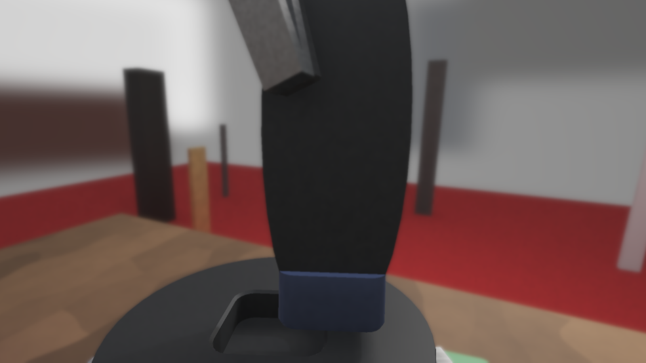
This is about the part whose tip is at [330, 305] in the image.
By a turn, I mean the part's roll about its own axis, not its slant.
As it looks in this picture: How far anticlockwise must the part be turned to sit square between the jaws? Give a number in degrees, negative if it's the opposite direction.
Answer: -30

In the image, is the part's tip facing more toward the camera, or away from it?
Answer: away
